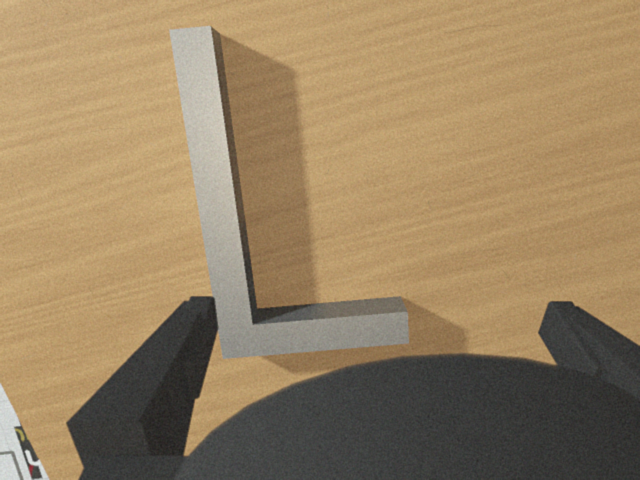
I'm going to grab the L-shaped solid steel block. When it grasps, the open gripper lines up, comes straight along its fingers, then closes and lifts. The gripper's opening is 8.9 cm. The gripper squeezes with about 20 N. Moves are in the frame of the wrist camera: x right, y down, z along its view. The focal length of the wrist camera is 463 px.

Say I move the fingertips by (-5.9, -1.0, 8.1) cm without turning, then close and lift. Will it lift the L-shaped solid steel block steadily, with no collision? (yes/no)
yes
